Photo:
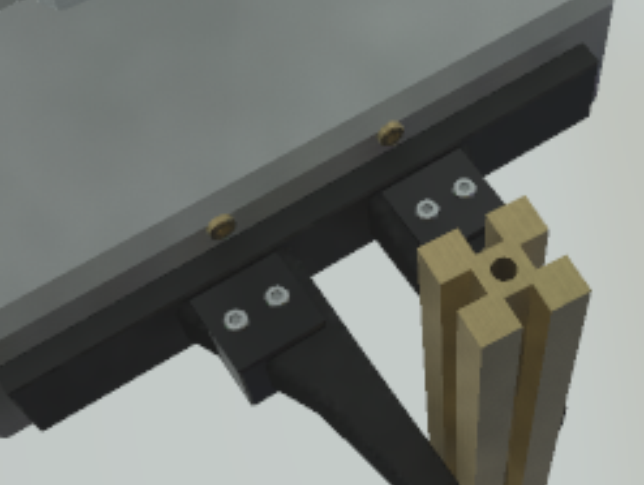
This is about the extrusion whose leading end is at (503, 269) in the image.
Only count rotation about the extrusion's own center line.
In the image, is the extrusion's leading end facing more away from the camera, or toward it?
Toward

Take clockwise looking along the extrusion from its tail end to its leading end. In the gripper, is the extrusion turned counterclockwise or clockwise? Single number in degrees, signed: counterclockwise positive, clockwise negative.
4.4

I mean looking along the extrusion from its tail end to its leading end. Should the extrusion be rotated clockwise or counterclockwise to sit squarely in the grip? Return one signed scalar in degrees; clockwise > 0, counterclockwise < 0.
4.4
